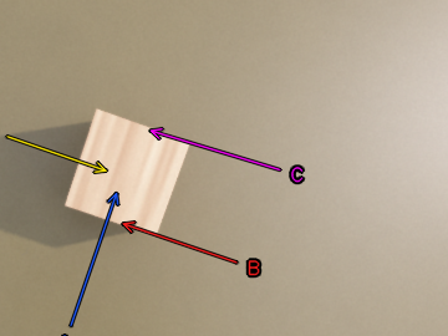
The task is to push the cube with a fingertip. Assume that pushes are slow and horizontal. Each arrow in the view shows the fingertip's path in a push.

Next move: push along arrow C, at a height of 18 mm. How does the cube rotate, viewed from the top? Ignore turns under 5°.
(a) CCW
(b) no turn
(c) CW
a
